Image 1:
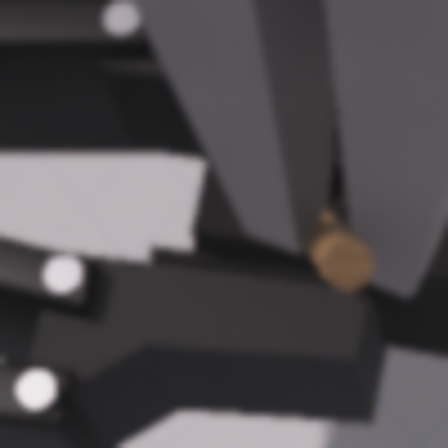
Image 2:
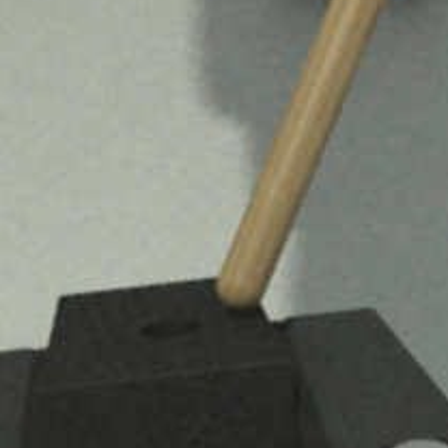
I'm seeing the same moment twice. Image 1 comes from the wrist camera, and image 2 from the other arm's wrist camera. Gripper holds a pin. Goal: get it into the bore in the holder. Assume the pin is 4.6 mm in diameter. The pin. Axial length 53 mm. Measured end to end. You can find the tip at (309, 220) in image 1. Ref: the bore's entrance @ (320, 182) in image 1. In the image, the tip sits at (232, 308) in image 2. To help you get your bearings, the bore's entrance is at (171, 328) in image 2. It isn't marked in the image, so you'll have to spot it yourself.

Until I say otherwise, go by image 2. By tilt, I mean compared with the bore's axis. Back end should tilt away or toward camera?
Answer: toward
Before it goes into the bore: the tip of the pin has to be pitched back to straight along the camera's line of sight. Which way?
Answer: Away from the lens
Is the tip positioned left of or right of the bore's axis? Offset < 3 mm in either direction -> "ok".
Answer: Right
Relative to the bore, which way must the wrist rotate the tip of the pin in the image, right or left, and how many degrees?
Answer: Right, 28 degrees
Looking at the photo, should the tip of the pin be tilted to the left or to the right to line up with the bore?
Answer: To the right.
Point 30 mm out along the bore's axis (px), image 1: (319, 41)
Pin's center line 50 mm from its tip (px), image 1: (345, 261)
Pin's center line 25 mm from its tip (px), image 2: (339, 47)
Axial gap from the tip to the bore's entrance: 1 mm
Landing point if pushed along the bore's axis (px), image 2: (233, 321)
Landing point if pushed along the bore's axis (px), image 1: (309, 225)
